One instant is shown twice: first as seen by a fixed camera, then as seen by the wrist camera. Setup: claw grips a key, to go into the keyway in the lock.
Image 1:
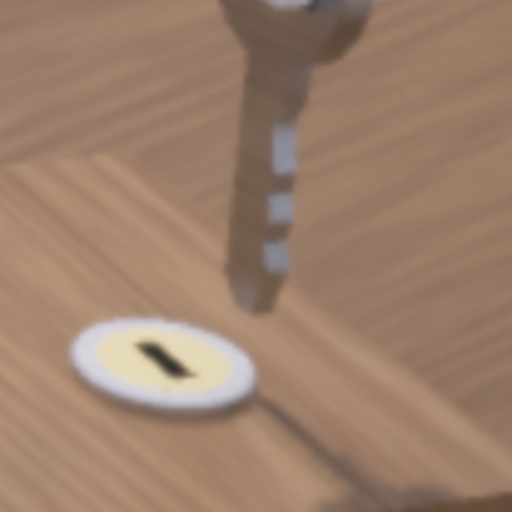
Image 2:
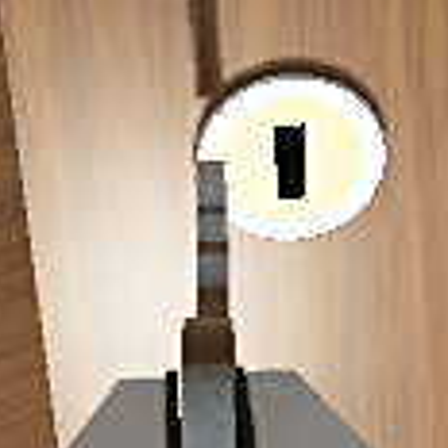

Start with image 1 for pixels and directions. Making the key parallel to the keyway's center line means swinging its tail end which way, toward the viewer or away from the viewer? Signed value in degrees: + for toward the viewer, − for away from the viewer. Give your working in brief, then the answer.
If it were straight, the key would be seen about 65° from end-on
It's seen about 72° from end-on
Its tail end leans 72 - 65 = 7° away from the viewer, so its tip points toward the viewer
So: 7
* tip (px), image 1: (253, 310)
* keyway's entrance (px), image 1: (163, 360)
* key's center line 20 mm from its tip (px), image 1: (274, 123)
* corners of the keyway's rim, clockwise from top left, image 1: (129, 343), (155, 339), (198, 377), (172, 381)
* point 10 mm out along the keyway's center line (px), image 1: (175, 272)
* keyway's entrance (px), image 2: (290, 161)
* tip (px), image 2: (212, 170)
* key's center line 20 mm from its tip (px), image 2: (213, 313)
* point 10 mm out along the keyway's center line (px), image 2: (300, 214)
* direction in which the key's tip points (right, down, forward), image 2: [0.06, -0.62, 0.79]
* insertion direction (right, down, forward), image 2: [0.03, -0.51, 0.86]
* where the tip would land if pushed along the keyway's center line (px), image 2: (209, 138)
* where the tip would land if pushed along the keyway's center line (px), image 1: (245, 366)
